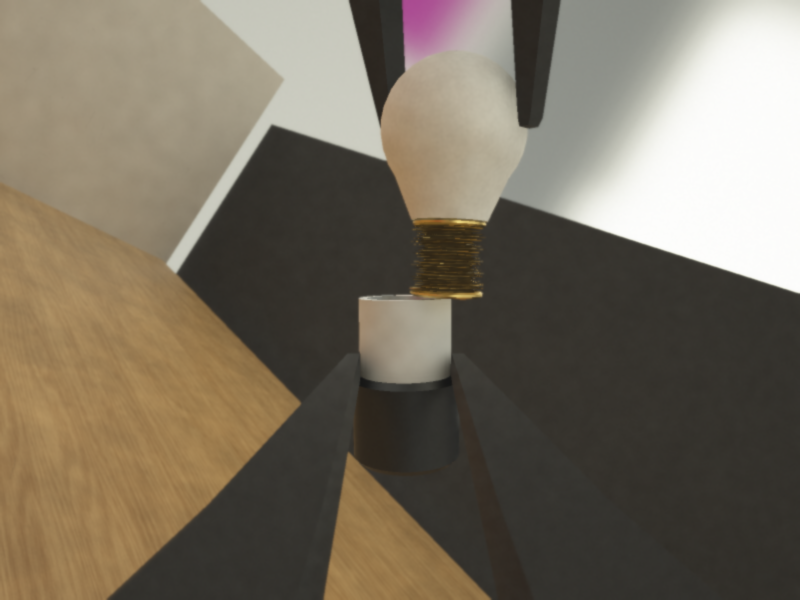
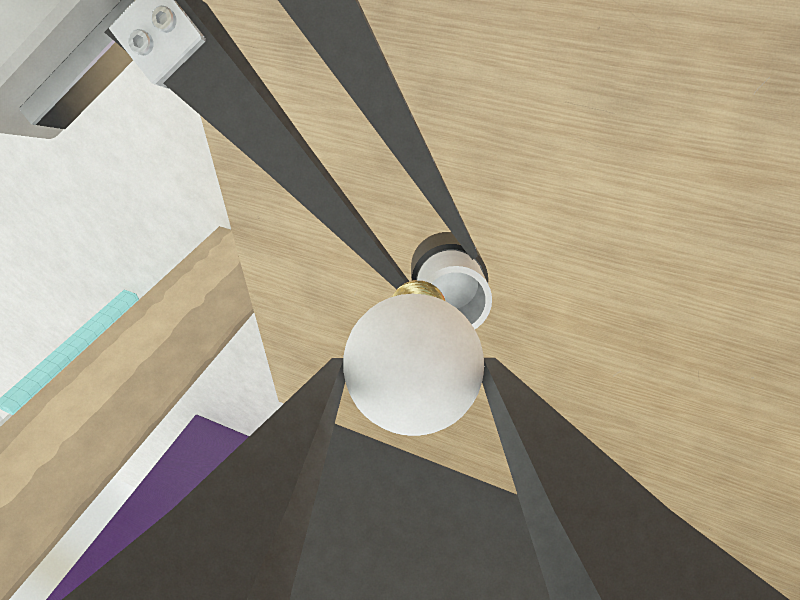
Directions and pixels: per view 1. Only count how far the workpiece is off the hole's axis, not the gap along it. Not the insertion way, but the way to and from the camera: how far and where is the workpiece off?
4.4 mm too close to the camera

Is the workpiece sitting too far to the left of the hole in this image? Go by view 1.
No

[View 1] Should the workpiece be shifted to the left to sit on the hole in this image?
Yes

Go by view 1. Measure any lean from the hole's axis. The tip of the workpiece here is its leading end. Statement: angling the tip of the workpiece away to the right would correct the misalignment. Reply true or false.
true
